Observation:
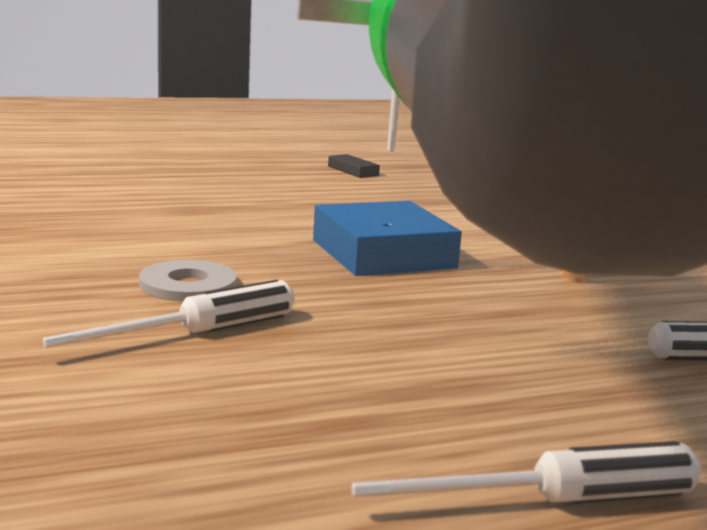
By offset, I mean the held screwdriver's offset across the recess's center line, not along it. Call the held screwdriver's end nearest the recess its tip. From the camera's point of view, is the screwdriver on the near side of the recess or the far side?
The near side.
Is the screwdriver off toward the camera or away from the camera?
toward the camera
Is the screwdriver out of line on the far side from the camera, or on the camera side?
On the camera side, 4.7 mm.
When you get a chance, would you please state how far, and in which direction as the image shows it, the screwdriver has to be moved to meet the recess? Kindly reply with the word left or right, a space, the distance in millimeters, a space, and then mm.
right 1.1 mm
